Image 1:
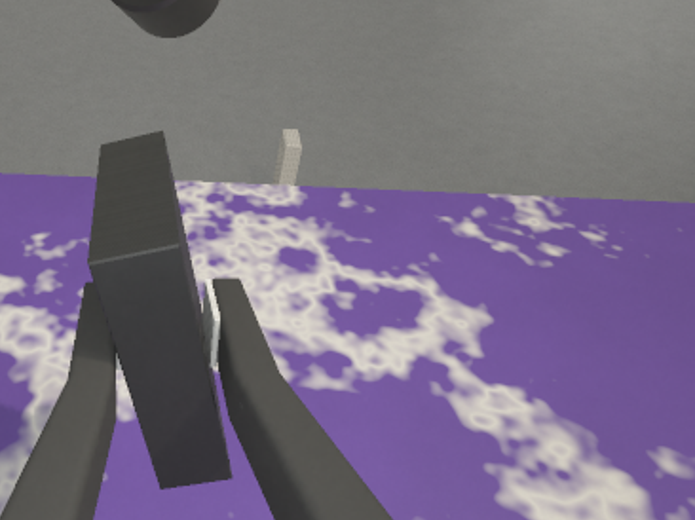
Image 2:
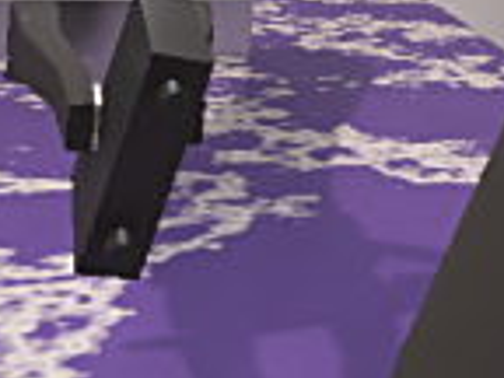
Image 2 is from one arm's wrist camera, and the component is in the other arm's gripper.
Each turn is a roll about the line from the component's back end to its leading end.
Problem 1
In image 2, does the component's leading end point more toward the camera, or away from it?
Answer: toward

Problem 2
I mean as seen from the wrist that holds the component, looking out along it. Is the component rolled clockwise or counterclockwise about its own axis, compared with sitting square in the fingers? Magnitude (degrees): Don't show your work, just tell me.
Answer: counterclockwise, 12 degrees
